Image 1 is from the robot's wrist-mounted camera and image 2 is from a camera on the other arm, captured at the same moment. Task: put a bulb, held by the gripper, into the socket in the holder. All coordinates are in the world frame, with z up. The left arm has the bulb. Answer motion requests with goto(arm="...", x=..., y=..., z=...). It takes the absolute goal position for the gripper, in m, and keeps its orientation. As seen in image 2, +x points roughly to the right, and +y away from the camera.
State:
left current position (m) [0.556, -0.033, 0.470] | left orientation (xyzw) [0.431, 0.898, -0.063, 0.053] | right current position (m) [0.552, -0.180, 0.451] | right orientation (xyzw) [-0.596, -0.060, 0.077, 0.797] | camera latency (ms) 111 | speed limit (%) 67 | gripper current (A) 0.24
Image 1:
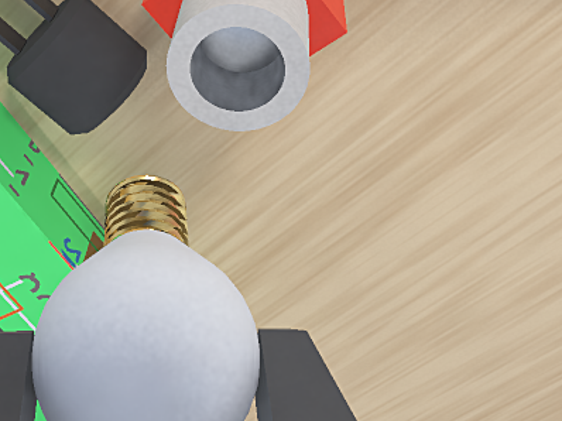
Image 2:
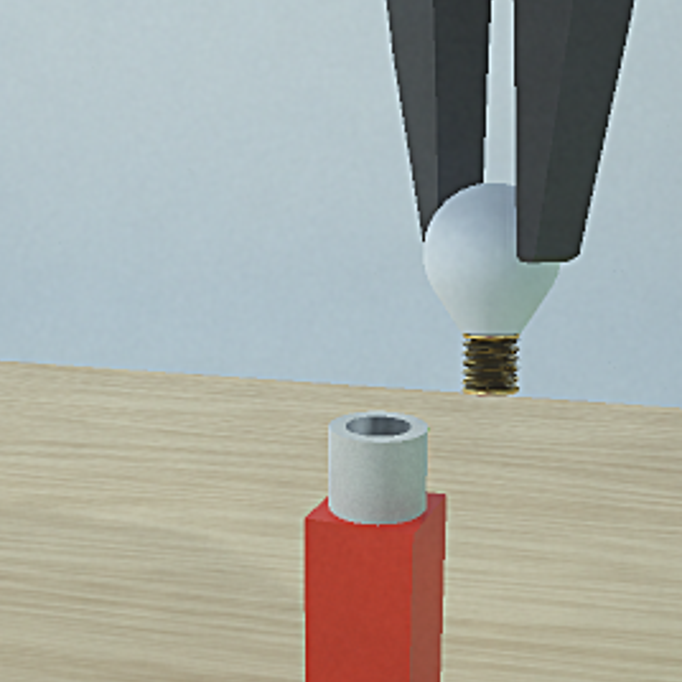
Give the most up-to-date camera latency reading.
111 ms
